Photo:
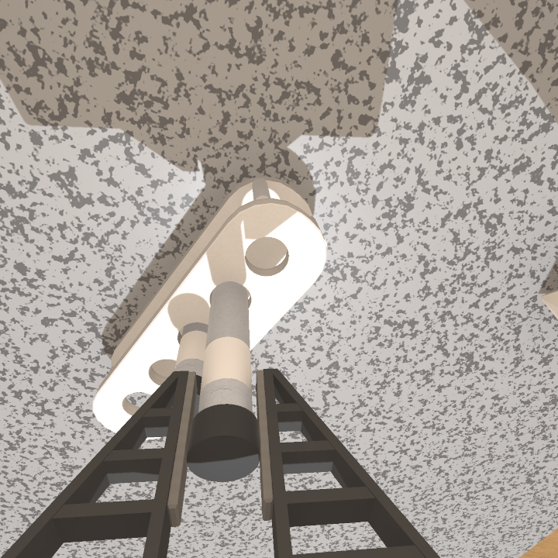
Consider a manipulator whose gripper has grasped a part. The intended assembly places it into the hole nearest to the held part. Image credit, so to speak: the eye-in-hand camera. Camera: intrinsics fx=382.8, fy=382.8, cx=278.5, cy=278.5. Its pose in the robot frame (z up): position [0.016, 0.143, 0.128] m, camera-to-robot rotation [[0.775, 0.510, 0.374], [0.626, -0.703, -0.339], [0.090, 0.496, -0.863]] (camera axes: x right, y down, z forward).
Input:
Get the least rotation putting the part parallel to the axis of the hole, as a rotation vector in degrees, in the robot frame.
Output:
[0, 0, 0]

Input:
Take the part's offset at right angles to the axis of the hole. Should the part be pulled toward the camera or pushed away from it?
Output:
pushed

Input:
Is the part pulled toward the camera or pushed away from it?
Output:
pulled

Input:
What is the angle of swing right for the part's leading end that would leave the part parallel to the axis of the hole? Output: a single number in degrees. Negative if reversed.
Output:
0

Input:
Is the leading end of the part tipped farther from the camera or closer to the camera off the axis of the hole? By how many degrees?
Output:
0 deg

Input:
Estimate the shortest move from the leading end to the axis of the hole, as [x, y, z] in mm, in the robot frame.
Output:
[3.3, -4.6, 0.0]

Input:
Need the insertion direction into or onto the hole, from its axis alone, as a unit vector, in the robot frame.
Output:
[0.00, 0.00, -1.00]

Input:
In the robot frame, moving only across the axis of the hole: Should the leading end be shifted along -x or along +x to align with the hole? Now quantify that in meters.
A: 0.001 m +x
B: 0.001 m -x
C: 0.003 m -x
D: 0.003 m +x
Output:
D
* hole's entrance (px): [230, 300]
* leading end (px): [230, 295]
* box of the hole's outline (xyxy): [209, 282, 251, 317]
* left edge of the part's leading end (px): [213, 294]
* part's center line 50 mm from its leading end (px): [224, 448]
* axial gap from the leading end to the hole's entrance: 0.006 m
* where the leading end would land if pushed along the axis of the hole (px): [230, 284]
